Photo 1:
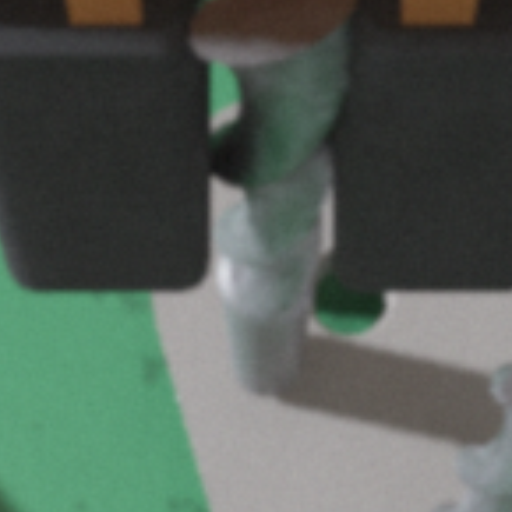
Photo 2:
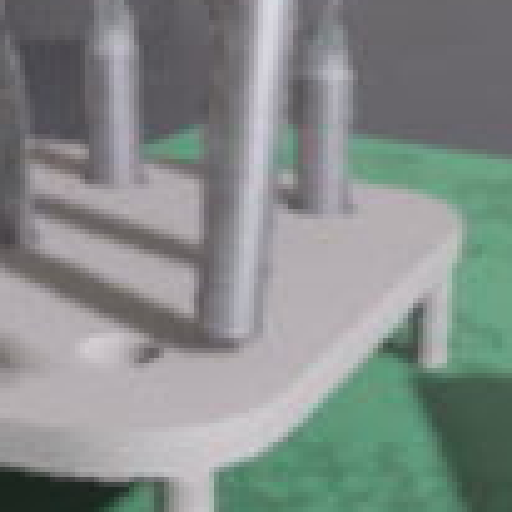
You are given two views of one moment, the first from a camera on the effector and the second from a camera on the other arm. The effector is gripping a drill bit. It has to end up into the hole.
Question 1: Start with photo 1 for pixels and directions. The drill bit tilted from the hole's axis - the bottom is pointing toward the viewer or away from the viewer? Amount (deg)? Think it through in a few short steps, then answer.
If it were straight, the drill bit would be seen about 18° from end-on
It's seen about 8° from end-on
Its tail end leans 18 - 8 = 10° toward the viewer, so its bottom points away from the viewer
Answer: away, 10 degrees

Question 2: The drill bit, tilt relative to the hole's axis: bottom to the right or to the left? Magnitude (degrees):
left, 1 degree

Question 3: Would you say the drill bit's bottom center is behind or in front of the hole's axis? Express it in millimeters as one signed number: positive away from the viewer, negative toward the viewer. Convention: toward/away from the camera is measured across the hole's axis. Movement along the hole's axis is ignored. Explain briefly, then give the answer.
Photo 1: bottom at (266, 358), hole at (350, 291)
Photo 2: bottom at (227, 336), hole at (119, 350)
Let g be the gap along the axis, d the offset away from photo 1's camera, and s the offset to the right in photo 1
s ≈ -7.2 mm
In photo 1 it looks -6.3 mm out along the axis: 0.34 g + 0.94 d + 0.07 s = -6.3
In photo 2 it looks 1.2 mm out along the axis: 0.94 g - 0.23 d + 0.26 s = 1.2
Solving: g = 1.6 mm, d = -6.8 mm
Answer: -6.8
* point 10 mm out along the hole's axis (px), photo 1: (357, 245)
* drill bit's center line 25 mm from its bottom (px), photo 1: (267, 305)
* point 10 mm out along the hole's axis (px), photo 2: (115, 245)
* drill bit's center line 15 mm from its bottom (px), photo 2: (243, 171)
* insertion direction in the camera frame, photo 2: [-0.05, 0.89, 0.46]
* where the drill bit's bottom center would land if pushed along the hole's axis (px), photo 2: (227, 352)
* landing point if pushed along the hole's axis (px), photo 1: (266, 364)

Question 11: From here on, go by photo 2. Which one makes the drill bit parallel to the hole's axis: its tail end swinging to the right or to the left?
left

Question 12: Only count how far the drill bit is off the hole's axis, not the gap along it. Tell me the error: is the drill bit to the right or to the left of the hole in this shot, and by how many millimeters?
To the right, 9.9 millimeters

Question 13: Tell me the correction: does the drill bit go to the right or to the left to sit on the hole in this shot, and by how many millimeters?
To the left, 9.9 millimeters
